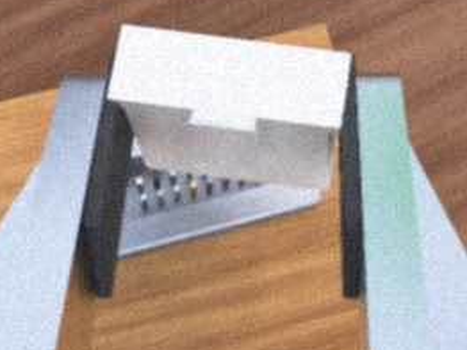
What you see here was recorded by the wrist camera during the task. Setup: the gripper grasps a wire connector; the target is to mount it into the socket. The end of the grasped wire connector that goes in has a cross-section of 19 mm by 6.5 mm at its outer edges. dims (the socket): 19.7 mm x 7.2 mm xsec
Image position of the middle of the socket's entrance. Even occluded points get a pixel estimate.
(199, 171)

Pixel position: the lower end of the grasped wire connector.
(241, 150)

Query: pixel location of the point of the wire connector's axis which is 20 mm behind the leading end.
(230, 78)

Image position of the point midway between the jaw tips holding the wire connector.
(235, 90)

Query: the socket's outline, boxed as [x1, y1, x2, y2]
[109, 121, 289, 222]

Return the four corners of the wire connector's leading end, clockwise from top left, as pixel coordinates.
(155, 109), (337, 132), (328, 192), (144, 168)

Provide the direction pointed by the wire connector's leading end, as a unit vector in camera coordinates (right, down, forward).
[0.01, 0.37, 0.93]

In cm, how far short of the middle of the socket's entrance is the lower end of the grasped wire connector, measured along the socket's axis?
Hard to tell from nearly end-on: roughly 0.50 to 2.10 cm. A side view would settle it.

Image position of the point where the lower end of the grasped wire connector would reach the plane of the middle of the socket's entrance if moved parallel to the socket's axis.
(235, 189)

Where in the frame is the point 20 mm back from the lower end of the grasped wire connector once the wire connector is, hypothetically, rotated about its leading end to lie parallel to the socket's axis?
(250, 94)

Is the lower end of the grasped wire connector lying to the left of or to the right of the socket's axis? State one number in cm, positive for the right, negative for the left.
0.41

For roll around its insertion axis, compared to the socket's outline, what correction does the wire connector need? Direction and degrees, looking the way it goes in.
Counterclockwise 24°

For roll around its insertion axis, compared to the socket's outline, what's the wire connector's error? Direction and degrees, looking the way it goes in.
Clockwise 24°

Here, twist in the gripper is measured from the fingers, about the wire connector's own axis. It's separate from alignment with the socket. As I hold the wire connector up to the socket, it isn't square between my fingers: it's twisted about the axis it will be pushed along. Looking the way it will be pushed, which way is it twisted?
Clockwise

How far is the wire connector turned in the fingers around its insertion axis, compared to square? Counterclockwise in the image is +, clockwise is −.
-8°

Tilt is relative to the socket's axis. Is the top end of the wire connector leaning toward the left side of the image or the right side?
Left side

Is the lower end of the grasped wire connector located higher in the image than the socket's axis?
no

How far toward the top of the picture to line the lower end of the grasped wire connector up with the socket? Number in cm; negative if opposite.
0.21

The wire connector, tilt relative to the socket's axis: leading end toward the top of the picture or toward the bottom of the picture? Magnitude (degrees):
down, 4°

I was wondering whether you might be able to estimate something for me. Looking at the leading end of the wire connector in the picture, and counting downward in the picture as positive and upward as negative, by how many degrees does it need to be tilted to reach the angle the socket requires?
-4°
